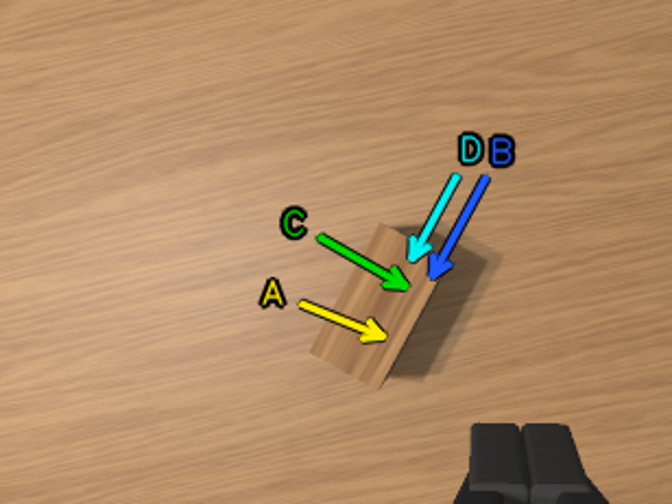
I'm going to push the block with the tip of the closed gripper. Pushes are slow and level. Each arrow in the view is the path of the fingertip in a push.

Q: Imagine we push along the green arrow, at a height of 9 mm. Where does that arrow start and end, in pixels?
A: From [320, 237] to [404, 285]

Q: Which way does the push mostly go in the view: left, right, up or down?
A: right

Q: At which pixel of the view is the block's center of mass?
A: [384, 304]

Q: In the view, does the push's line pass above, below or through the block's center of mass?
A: Above it

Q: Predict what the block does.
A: It slides, and turns clockwise by about 50° (seen from above).
